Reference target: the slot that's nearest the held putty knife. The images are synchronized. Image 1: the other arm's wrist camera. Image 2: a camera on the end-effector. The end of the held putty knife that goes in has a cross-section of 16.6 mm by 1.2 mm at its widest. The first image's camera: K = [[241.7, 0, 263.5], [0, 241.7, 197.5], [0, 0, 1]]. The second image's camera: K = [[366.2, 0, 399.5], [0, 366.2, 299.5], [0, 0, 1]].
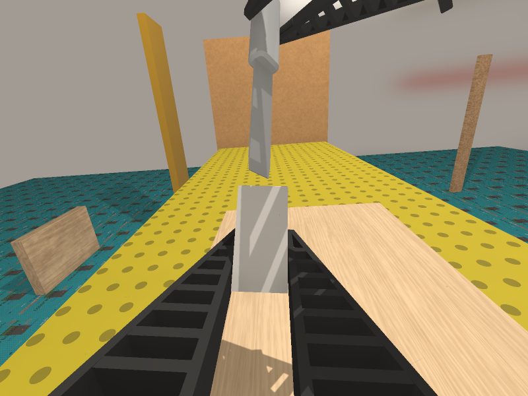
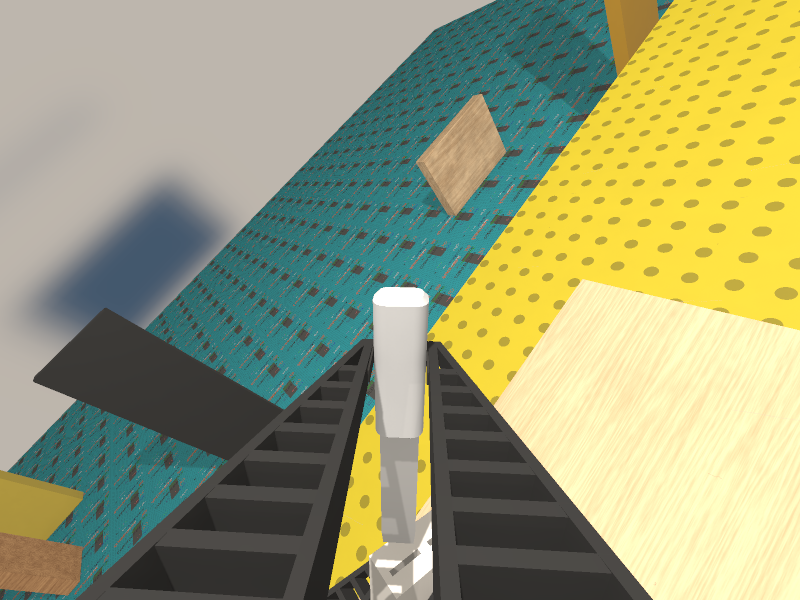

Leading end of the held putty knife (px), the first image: [259, 174]
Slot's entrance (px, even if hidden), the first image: [267, 194]
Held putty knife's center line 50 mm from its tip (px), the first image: [262, 98]
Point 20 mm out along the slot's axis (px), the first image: [268, 160]
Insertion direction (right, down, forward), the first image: [-0.03, 0.95, -0.30]
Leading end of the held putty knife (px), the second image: [398, 542]
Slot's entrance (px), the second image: [405, 562]
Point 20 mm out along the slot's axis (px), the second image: [406, 536]
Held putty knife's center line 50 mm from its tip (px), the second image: [399, 470]
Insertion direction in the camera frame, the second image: [-0.01, 0.91, 0.41]
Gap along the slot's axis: 11.0 mm
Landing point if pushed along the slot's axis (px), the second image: [398, 555]
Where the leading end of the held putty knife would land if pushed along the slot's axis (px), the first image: [258, 193]
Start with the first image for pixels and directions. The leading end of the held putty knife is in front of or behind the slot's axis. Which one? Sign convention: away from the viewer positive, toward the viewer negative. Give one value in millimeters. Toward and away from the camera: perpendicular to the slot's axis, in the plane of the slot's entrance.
-1.0
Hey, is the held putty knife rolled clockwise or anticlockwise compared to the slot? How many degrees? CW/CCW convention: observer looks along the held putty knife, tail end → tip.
Clockwise, 39.8°
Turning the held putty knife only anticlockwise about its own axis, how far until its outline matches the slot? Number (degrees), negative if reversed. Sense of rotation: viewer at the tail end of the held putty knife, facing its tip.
39.8
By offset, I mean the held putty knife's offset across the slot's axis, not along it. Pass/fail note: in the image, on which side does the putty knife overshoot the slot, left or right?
Left
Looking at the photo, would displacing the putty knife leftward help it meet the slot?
No
